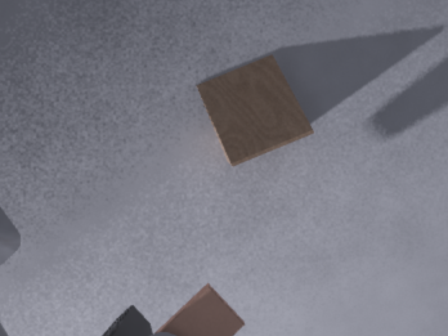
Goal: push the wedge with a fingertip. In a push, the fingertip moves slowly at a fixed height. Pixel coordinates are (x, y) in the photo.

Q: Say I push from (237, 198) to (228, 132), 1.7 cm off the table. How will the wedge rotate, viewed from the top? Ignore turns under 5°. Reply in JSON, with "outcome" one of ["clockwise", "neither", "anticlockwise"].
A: {"outcome": "clockwise"}
